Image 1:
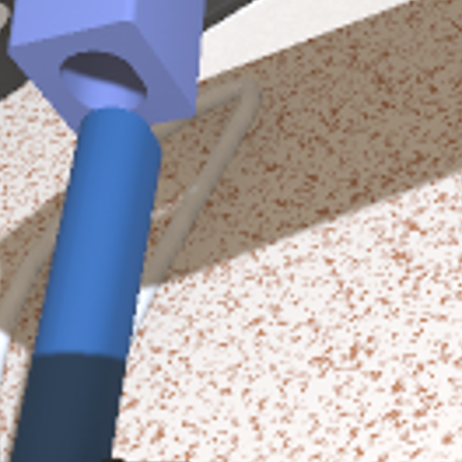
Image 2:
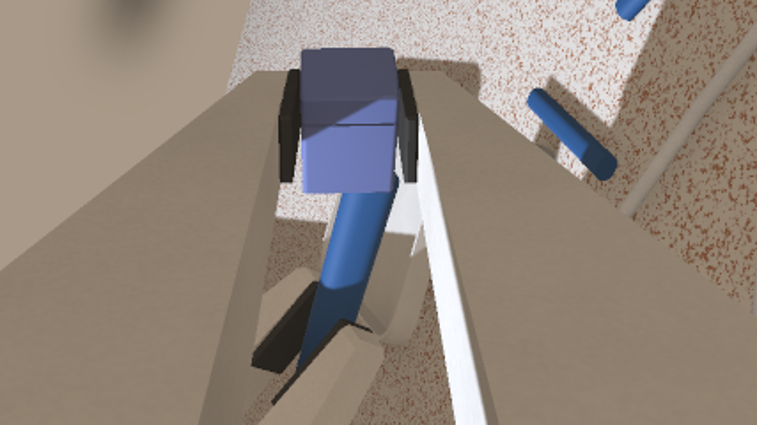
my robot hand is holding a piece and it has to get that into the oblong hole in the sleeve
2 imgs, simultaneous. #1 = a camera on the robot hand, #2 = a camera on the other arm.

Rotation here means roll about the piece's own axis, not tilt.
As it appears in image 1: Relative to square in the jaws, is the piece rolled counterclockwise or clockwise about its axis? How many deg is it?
Counterclockwise, 26 degrees
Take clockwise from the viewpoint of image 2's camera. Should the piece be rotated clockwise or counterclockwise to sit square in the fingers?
Counterclockwise
